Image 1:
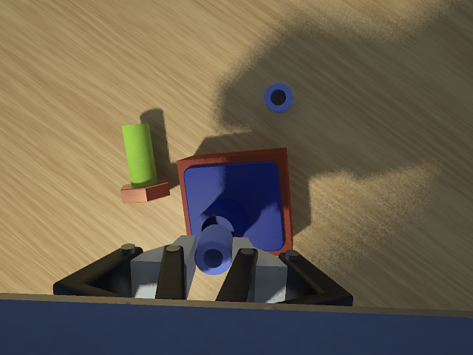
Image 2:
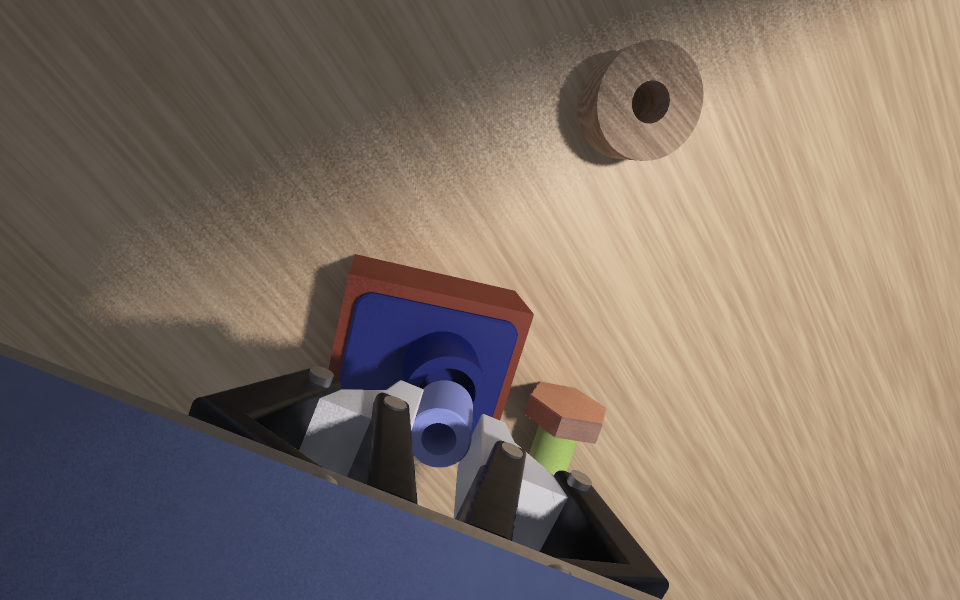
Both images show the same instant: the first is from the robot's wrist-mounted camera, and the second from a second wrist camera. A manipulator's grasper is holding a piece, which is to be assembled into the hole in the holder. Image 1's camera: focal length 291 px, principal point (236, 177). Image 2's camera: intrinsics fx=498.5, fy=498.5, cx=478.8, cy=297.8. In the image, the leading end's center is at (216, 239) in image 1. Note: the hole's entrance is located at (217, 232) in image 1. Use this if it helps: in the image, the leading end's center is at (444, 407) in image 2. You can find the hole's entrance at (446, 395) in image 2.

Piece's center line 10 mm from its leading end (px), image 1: (214, 250)
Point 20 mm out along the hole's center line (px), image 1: (204, 250)
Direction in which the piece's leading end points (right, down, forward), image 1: [0.01, -0.21, 0.98]
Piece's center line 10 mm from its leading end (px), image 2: (441, 424)
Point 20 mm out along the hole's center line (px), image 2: (455, 435)
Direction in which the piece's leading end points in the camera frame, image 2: [0.01, -0.21, 0.98]
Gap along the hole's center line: 0.79 cm
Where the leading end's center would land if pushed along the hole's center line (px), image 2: (441, 392)
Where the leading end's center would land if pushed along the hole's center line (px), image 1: (221, 233)
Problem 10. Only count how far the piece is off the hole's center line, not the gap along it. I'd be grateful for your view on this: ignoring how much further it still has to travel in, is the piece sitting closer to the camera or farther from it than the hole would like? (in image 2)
closer
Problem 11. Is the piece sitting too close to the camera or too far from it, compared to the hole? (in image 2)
Too close
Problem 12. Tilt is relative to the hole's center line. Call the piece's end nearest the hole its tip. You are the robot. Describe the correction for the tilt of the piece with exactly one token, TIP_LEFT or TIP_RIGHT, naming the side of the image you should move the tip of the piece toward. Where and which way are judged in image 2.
TIP_LEFT
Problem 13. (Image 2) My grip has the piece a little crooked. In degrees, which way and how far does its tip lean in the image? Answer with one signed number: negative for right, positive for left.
-9°
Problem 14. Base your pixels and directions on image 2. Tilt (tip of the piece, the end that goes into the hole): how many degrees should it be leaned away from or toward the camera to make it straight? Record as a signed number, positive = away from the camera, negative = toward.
-7°
